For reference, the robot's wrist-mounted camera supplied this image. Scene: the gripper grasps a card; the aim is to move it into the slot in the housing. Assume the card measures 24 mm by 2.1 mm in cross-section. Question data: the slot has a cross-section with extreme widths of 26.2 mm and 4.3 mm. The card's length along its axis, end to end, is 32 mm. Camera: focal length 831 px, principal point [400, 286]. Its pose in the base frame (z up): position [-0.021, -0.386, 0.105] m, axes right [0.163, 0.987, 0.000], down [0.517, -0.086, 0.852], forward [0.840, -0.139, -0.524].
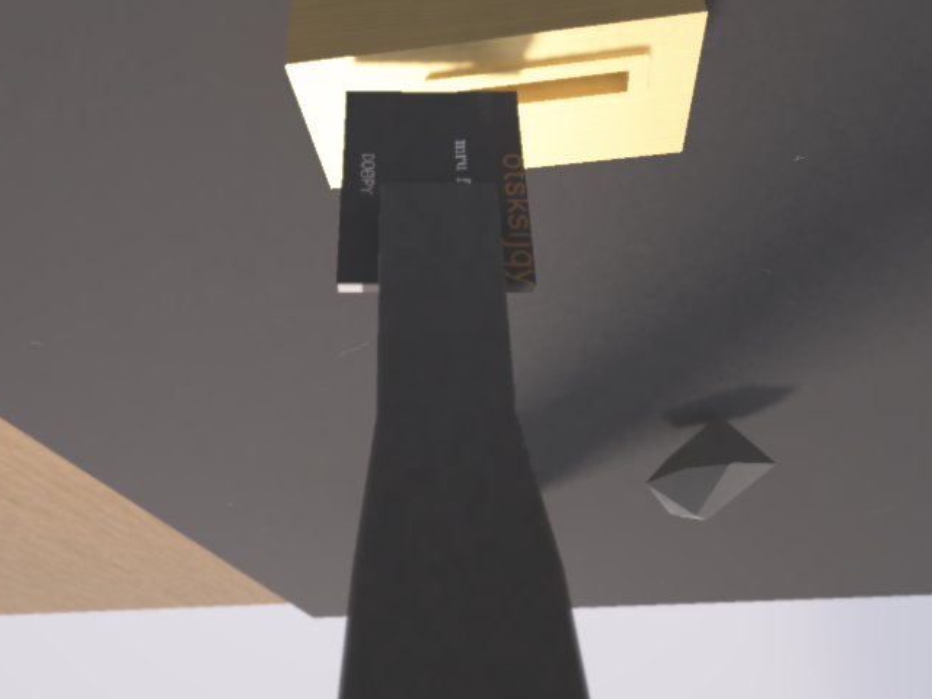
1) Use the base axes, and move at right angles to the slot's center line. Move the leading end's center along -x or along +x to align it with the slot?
+x

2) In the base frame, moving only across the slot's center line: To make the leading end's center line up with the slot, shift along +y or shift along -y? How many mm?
+y, 15 mm

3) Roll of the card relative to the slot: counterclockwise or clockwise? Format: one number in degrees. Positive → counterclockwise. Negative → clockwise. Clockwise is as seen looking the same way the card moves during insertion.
-9.7

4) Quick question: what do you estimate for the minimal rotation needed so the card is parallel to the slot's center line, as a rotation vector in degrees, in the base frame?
[0, 0, 0]

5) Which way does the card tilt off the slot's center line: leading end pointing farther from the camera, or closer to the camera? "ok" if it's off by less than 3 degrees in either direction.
ok

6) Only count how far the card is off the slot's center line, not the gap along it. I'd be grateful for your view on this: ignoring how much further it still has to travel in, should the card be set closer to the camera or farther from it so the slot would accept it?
farther

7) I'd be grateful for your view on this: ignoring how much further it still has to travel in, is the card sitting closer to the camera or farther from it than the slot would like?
closer

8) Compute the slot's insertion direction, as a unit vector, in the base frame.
[0.00, 0.00, -1.00]

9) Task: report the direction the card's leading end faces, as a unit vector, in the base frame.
[0.00, 0.00, -1.00]

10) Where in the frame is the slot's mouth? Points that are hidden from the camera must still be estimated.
[535, 92]

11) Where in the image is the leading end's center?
[430, 95]

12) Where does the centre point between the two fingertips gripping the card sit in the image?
[435, 225]

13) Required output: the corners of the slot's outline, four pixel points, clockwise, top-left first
[444, 92], [629, 70], [627, 91], [447, 112]

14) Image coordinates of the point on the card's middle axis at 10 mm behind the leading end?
[432, 149]

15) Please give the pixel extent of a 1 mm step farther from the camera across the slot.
5.0

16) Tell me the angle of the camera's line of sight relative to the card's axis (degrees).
45.4 degrees

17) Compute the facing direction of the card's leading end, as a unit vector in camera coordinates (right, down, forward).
[0.00, -0.85, 0.52]

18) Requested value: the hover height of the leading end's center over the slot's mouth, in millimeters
2 mm

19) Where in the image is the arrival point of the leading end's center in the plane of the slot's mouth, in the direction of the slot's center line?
[430, 82]
